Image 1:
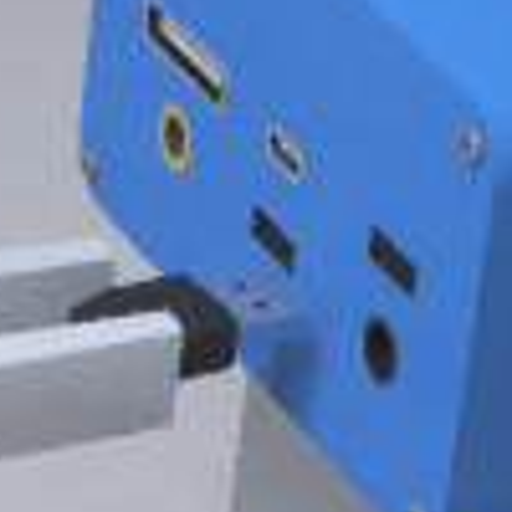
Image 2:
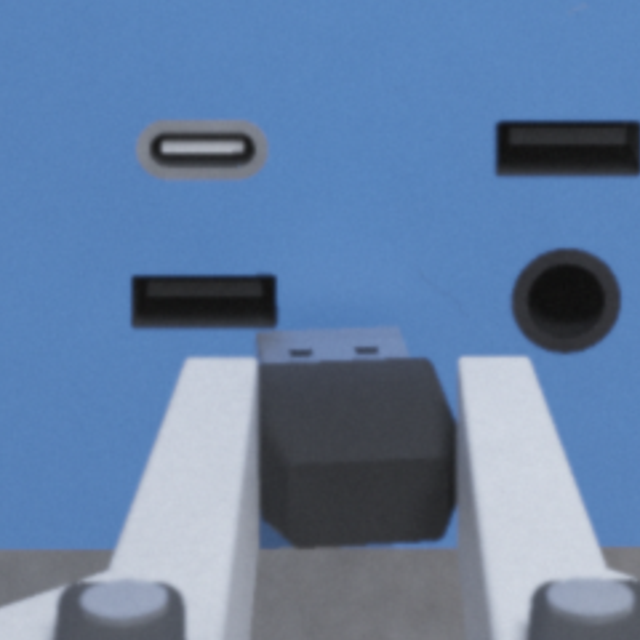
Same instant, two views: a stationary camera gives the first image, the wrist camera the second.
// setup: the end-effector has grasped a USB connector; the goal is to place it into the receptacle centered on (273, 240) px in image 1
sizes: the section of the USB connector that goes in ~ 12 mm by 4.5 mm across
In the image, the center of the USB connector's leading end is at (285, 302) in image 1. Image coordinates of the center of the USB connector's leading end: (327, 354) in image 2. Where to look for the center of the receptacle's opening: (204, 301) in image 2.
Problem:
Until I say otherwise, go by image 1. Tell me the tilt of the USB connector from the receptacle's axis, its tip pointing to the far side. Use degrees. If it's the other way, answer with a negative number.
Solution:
+5
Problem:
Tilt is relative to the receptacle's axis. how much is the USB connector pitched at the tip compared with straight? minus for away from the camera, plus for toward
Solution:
-5°
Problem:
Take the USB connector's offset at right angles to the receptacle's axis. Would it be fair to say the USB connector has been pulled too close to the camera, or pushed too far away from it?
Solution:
pulled
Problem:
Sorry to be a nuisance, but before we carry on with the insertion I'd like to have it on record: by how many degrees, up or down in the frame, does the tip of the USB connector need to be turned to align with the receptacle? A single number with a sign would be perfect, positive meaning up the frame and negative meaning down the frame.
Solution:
-3°
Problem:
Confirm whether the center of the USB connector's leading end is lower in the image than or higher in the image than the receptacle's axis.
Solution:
lower
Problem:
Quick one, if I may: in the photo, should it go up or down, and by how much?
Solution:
Up, 8.5 mm
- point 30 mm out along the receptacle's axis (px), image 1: (71, 270)
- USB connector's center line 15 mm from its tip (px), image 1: (189, 324)
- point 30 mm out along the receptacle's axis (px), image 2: (176, 437)
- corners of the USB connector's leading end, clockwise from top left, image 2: (254, 330), (399, 325), (399, 377), (255, 382)
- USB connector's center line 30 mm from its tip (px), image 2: (367, 500)
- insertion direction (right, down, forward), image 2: [-0.02, -0.17, 0.98]
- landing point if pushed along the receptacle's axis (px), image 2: (327, 341)
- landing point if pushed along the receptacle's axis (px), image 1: (306, 299)
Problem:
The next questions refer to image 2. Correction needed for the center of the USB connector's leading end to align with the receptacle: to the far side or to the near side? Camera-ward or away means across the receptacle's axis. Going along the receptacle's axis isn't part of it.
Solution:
near side
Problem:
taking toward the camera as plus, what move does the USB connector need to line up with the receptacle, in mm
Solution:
+2.3 mm
